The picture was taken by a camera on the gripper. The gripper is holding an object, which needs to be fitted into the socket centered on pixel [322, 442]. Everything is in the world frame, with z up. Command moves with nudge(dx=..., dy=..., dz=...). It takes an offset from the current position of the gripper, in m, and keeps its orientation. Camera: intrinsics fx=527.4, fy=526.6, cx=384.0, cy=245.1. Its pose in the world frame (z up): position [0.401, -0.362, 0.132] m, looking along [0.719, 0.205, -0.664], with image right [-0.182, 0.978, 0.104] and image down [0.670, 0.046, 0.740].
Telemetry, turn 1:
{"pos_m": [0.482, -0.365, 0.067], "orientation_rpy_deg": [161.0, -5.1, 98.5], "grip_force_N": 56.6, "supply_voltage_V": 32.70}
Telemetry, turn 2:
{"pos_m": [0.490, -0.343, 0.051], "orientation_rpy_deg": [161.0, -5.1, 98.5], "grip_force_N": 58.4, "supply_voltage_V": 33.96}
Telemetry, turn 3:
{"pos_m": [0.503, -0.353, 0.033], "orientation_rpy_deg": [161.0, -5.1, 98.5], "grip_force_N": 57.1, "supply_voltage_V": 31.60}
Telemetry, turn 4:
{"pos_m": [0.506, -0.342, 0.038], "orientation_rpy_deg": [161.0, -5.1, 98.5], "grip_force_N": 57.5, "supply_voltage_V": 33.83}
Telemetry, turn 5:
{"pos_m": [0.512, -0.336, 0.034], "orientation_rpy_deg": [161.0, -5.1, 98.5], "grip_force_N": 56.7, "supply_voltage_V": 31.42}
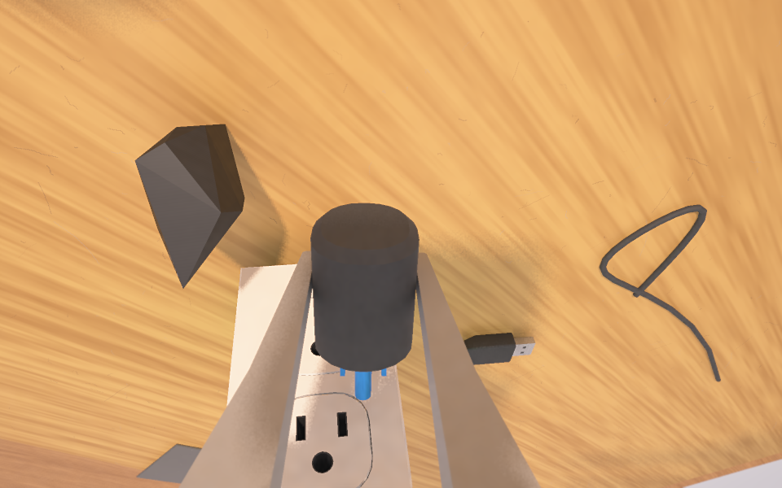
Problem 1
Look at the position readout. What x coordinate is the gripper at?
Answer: 0.512 m

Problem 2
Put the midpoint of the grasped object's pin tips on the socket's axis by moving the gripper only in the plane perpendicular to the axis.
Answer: nudge(dx=0.002, dy=-0.013, dz=0.013)

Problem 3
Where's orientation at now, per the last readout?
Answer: [161.0, -5.1, 98.5]
